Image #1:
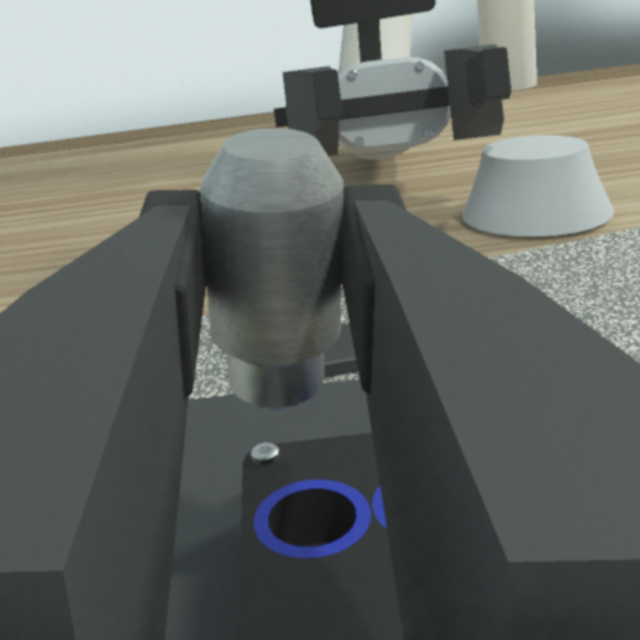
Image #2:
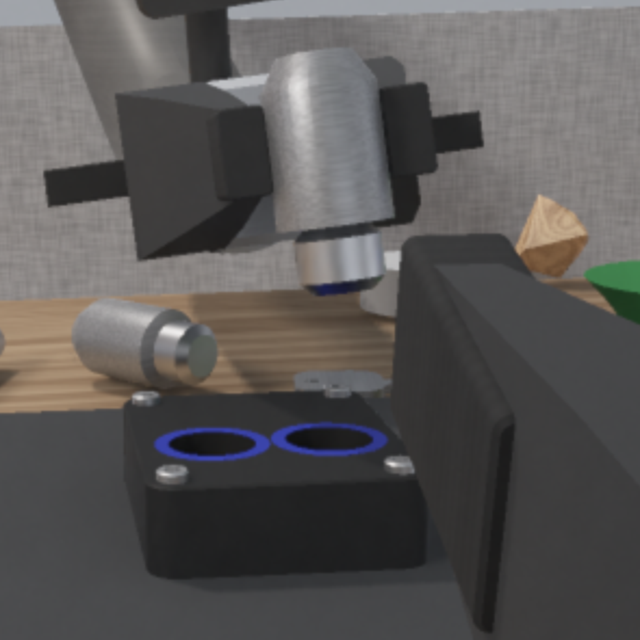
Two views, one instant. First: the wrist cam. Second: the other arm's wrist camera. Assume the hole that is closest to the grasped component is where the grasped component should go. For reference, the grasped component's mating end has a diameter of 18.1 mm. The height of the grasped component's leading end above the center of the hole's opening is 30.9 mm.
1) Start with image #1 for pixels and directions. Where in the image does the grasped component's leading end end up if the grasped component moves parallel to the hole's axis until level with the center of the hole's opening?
(295, 524)
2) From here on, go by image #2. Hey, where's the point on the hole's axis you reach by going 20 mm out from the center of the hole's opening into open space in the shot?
(328, 345)
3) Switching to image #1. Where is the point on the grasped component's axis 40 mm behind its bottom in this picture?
(271, 195)
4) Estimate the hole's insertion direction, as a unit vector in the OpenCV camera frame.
[0.13, 0.95, 0.29]
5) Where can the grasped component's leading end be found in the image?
(276, 389)
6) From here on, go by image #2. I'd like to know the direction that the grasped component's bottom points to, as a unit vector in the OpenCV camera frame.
[0.14, 0.99, 0.06]
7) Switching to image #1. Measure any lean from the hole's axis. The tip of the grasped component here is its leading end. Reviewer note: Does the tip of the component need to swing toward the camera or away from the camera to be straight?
The tip needs to swing 8° toward the camera.
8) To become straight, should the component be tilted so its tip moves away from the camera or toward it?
It should be tilted so its tip moves toward the camera.
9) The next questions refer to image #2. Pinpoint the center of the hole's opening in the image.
(328, 438)
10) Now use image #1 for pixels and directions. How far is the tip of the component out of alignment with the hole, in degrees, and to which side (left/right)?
5 degrees, left
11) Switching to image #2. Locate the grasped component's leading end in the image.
(343, 291)
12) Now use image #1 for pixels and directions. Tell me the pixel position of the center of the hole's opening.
(312, 516)
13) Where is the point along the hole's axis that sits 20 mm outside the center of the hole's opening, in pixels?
(300, 430)
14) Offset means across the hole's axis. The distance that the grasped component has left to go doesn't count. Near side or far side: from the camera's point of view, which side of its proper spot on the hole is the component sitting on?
Near side
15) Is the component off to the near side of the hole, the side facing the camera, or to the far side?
near
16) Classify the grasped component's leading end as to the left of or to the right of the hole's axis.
Left
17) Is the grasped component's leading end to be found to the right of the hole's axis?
No
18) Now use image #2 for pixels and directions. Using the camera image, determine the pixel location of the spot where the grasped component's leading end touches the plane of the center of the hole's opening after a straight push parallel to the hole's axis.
(343, 435)
